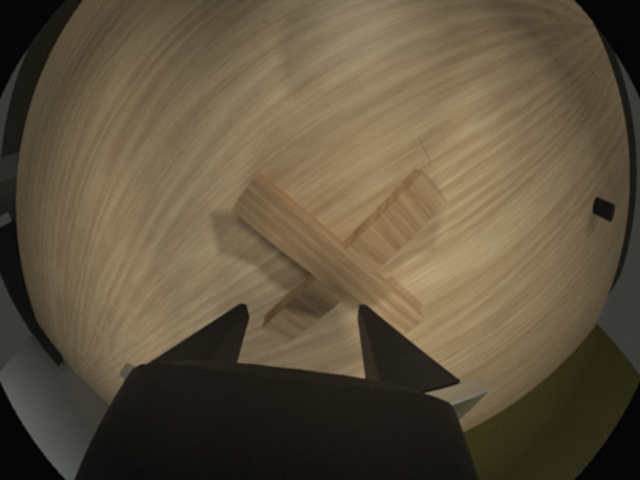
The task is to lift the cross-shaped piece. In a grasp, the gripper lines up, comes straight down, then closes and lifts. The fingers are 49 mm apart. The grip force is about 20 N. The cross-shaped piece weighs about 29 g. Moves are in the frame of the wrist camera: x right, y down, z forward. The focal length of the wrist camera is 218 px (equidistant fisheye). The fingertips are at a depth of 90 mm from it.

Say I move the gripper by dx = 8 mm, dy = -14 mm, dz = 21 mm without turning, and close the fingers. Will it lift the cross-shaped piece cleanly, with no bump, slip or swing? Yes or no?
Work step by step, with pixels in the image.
Open fingertips: [273, 273] and [366, 272]
Their height above the table: 5 mm
Way in: a finger hits the cross-shaped piece at [373, 271].
Answer: No

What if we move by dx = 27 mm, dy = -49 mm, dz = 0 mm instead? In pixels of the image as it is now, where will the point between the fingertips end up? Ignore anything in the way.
[363, 199]

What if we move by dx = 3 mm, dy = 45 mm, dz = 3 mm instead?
[309, 388]

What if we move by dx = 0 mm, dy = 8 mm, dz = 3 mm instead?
[302, 325]

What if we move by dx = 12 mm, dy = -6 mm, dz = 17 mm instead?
[328, 289]
